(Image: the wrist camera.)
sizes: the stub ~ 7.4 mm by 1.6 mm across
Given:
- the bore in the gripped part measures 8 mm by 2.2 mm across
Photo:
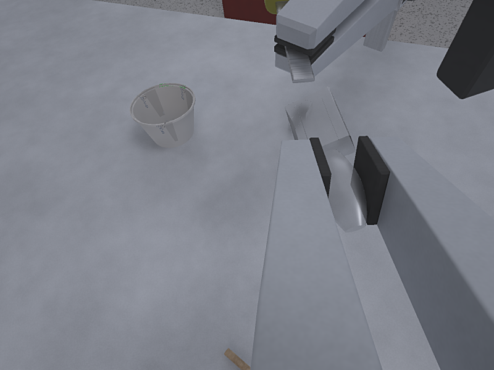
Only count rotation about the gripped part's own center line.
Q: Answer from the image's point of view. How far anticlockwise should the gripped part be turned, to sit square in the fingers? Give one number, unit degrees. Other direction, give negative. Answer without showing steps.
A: -24
